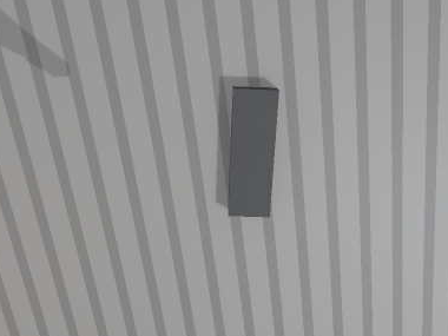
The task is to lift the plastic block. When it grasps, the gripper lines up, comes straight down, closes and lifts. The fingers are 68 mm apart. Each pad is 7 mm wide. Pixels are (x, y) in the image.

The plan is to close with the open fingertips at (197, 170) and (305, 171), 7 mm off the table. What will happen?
It's held firmly, and lifts cleanly.
